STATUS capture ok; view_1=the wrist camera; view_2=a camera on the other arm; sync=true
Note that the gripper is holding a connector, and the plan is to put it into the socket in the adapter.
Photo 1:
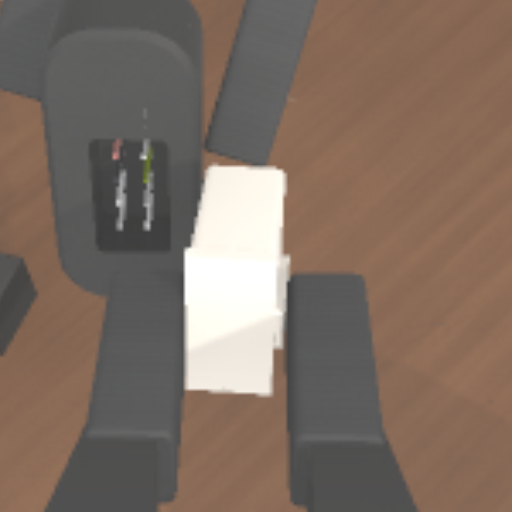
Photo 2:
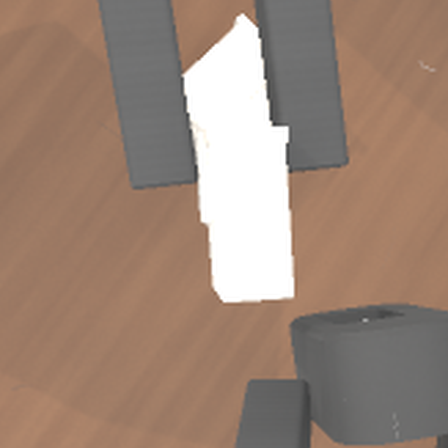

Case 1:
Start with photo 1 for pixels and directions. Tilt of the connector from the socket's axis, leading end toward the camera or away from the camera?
away
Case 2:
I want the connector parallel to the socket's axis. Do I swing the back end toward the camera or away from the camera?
away
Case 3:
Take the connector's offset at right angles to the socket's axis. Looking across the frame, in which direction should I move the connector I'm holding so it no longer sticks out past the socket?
To the left.
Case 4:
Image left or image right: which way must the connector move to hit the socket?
Image left
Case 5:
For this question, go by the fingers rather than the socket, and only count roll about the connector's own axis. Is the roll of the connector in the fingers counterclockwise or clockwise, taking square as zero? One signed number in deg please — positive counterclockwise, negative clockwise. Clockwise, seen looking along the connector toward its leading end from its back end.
0
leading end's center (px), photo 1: (244, 226)
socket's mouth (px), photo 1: (131, 198)
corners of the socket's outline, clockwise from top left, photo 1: (87, 139), (168, 140), (171, 253), (97, 252)
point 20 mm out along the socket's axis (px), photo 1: (119, 284)
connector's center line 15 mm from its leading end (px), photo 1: (235, 285)
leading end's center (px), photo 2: (252, 292)
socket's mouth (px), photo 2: (359, 316)
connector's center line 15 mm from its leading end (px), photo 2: (245, 195)
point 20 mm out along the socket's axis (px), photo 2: (343, 191)
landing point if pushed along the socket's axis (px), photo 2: (257, 330)
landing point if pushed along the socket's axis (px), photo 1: (244, 201)
